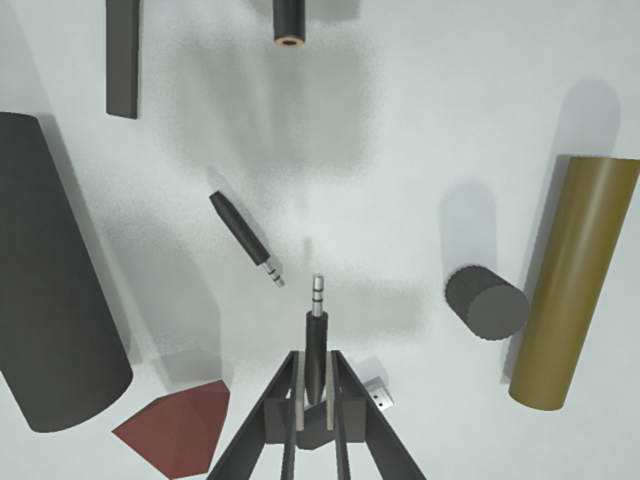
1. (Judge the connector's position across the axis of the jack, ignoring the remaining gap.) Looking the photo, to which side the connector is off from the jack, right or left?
Right

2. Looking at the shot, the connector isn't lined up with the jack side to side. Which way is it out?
Right

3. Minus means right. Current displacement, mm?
-8 mm

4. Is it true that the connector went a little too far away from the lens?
No
